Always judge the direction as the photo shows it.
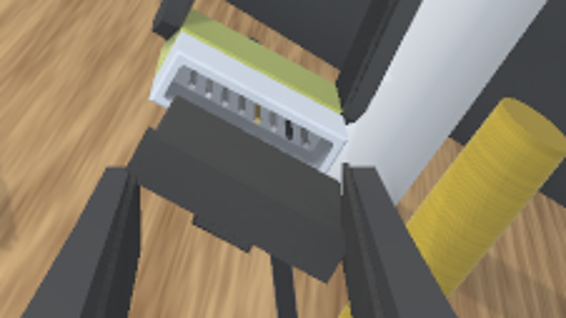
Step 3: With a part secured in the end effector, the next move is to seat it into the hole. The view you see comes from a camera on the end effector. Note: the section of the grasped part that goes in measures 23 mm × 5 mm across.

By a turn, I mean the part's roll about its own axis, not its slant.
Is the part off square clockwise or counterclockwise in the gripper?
clockwise
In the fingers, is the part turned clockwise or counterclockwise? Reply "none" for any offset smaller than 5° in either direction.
clockwise
